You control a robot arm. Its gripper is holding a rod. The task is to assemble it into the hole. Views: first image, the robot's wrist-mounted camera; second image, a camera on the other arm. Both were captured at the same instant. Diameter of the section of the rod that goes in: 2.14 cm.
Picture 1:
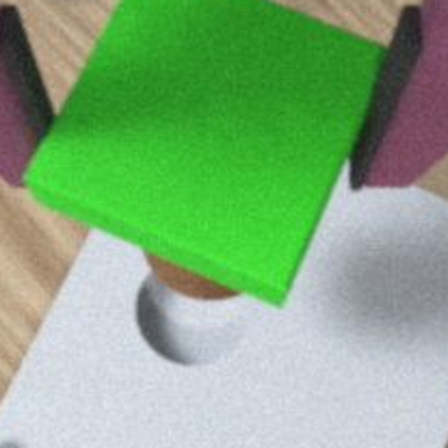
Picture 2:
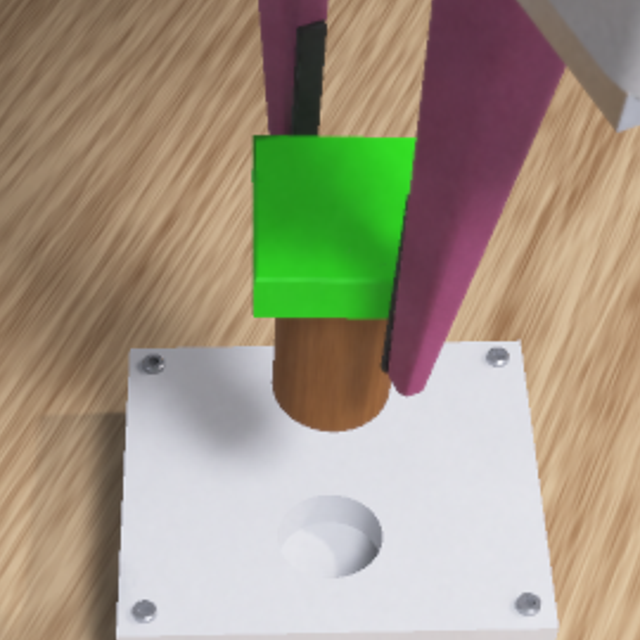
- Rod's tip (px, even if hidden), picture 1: (211, 234)
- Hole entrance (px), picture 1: (191, 309)
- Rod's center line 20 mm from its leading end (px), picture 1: (211, 189)
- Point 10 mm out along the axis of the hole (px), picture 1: (196, 297)
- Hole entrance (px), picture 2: (330, 535)
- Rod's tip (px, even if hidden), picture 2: (330, 389)
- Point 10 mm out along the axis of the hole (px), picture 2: (331, 504)
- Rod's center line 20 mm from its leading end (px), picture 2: (338, 315)
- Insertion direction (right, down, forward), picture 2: [0.02, 0.53, 0.85]
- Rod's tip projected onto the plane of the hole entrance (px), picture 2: (326, 541)
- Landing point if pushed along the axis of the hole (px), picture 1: (186, 302)

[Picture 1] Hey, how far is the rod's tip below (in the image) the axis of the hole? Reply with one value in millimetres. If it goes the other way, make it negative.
-1.3

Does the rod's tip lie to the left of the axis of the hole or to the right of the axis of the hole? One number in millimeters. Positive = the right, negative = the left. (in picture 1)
-1.0

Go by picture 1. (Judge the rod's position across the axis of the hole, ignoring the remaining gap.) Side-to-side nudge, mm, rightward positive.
1.0 mm

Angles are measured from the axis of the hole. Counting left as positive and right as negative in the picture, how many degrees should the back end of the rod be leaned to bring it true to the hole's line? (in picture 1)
-6°

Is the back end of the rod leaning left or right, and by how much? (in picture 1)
Left, 6°

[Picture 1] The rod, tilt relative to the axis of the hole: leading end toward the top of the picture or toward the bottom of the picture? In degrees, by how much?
0°
